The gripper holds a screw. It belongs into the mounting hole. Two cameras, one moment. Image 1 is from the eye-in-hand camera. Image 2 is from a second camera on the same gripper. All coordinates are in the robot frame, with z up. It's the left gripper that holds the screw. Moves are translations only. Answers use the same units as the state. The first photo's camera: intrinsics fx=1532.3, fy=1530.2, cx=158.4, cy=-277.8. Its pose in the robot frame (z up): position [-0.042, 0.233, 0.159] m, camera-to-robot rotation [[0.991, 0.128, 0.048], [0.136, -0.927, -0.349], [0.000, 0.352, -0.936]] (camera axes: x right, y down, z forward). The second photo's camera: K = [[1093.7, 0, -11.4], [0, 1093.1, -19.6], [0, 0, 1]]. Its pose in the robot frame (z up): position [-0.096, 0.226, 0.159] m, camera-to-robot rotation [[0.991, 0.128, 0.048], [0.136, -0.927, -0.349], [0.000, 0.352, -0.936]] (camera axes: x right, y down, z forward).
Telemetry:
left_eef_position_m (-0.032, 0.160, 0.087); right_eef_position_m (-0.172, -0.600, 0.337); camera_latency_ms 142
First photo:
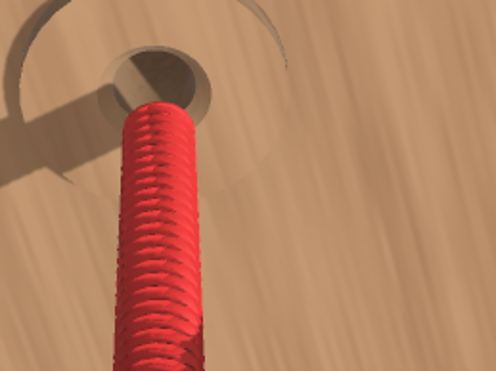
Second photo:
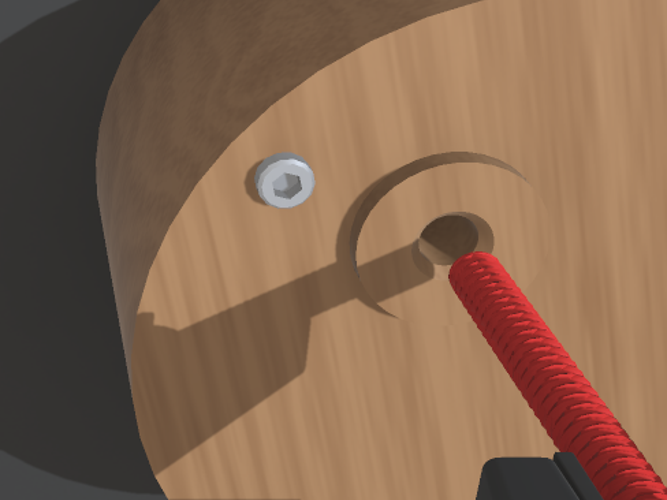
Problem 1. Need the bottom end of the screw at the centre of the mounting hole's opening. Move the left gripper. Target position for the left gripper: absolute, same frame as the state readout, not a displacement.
(-0.032, 0.160, 0.082)
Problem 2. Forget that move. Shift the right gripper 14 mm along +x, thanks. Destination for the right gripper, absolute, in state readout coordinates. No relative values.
(-0.158, -0.600, 0.337)
